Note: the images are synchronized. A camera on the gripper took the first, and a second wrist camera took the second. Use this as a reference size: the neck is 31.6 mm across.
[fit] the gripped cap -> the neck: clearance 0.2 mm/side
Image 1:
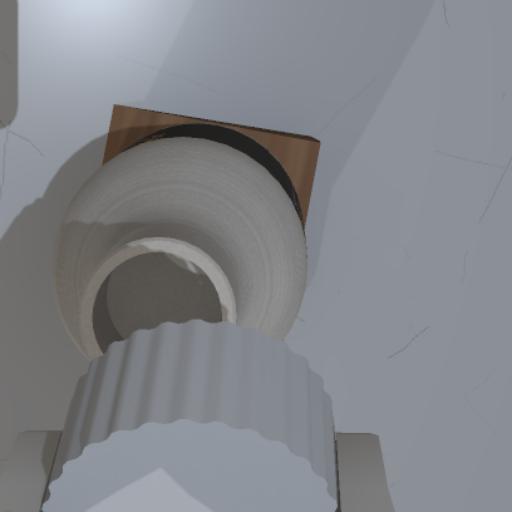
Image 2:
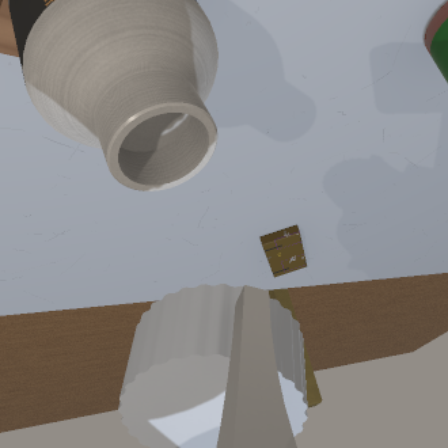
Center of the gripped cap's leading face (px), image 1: [202, 421]
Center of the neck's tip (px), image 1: [157, 317]
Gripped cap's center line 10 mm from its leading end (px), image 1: [196, 481]
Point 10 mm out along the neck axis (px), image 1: [150, 332]
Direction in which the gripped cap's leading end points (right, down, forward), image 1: [-0.01, -0.42, 0.91]
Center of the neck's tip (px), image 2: [165, 150]
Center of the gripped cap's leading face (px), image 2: [219, 342]
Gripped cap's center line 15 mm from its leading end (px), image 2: [214, 405]
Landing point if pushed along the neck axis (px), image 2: [155, 186]
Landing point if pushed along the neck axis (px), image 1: [223, 315]
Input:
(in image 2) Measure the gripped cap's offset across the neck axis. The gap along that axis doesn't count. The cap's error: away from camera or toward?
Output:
Away from the camera.
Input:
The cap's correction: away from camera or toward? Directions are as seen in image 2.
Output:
Toward the camera.
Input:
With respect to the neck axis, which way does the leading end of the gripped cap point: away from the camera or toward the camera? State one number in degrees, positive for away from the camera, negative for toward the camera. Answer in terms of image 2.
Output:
14.0
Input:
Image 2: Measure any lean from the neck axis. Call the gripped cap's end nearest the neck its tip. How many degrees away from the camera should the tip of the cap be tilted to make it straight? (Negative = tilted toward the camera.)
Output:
-14.0°
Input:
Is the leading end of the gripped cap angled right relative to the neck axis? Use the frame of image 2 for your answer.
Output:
Yes
